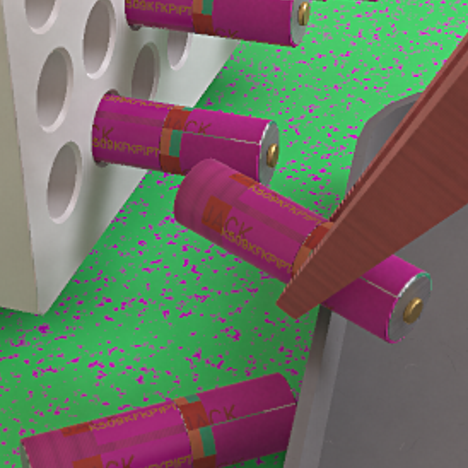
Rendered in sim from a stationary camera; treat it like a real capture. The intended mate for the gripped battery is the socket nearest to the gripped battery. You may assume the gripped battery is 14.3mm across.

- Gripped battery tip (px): (196, 191)
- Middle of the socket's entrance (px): (65, 182)
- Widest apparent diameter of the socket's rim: 74 px
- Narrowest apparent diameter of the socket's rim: 29 px
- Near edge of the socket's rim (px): (50, 180)
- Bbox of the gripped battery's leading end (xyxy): [172, 157, 219, 224]
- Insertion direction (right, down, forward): [-0.93, -0.16, 0.33]
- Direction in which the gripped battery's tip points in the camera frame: [-0.75, -0.42, 0.51]
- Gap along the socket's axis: 28 mm
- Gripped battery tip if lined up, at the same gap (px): (196, 205)
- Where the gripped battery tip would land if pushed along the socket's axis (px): (64, 168)
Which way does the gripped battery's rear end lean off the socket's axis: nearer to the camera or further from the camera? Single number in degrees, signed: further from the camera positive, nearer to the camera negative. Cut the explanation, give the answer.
-13
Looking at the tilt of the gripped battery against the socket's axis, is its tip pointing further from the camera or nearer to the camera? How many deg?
13 degrees further
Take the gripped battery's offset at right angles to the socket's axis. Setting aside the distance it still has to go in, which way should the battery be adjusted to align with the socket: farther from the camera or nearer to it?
Farther
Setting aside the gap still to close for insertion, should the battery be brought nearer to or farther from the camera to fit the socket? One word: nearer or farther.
farther
